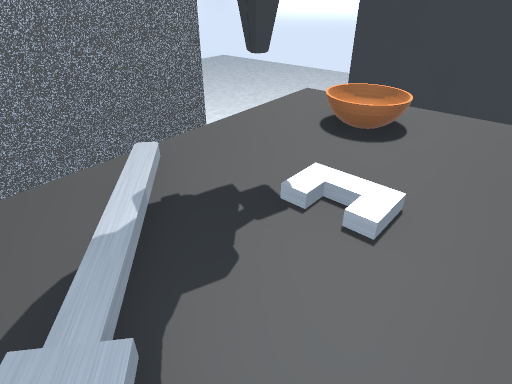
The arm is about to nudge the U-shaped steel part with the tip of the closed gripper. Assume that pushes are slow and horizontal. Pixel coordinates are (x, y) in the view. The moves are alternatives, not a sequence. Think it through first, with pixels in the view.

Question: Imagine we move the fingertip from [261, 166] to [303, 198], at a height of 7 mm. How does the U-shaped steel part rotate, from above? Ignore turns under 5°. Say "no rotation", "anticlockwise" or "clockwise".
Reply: Center of mass: [342, 194]
Looking along the push, its line passes 32 mm right of the center of mass.
Pushing on the right turns it counterclockwise.
Answer: anticlockwise

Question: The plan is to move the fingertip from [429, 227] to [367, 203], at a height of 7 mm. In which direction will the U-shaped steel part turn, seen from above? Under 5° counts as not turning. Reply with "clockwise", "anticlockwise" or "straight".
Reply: Center of mass: [342, 194]
The line of the push goes through the center of mass.
That leaves almost no lever to turn it.
Answer: straight

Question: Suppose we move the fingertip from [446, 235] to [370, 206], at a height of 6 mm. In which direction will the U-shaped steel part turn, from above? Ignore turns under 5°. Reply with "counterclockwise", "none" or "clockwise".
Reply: Center of mass: [342, 194]
The line of the push goes through the center of mass.
That leaves almost no lever to turn it.
Answer: none

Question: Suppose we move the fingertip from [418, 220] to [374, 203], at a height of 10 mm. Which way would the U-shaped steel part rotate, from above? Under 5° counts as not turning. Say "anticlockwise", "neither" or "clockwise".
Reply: Center of mass: [342, 194]
The line of the push goes through the center of mass.
That leaves almost no lever to turn it.
Answer: neither

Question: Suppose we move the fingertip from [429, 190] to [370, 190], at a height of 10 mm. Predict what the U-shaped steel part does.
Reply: Center of mass: [342, 194]
Looking along the push, its line passes 1 mm right of the center of mass.
The fingertip meets that side 47° from head-on, so it slides along it, and the force ends up left of the center of mass.
That turns it clockwise.
Answer: It slides, and turns clockwise by about 15° (seen from above).

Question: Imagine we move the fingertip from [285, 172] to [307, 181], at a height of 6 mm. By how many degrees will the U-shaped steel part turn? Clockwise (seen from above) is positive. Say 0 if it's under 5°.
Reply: Center of mass: [342, 194]
The line of the push goes through the center of mass.
That leaves almost no lever to turn it.
Answer: 0
